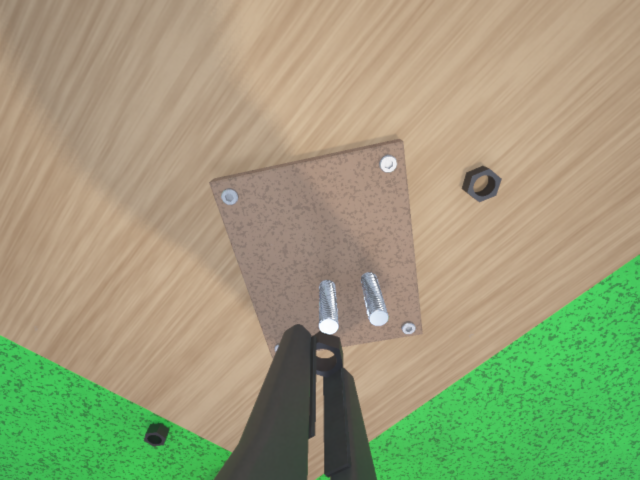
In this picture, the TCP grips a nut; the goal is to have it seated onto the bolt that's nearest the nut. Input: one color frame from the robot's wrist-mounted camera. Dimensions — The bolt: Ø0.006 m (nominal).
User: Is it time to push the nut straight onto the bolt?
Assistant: Not yet. Tilt the nut's rear end 4° right and 6° away from the camera, pivoting on its leading end. Move the nut 1.5 mm right and 2.0 mm away from the camera. Then guide it straight on.
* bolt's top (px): [328, 326]
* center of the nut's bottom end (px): [324, 347]
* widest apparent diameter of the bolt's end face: 19 px
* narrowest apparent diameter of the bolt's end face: 15 px
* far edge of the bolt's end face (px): [328, 334]
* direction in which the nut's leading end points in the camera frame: [0.07, -0.33, 0.94]
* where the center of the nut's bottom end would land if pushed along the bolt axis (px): [323, 321]
